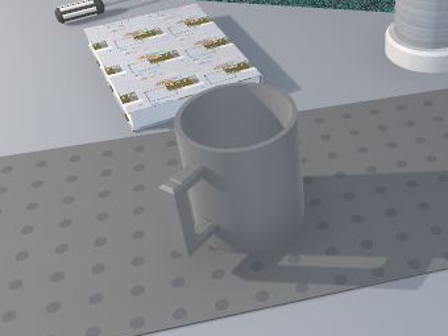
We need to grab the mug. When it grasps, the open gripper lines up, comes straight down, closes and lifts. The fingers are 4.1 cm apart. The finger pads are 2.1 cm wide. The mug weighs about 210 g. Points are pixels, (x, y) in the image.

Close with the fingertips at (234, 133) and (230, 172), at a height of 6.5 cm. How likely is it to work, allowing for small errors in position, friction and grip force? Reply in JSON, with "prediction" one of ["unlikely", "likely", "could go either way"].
{"prediction": "unlikely"}
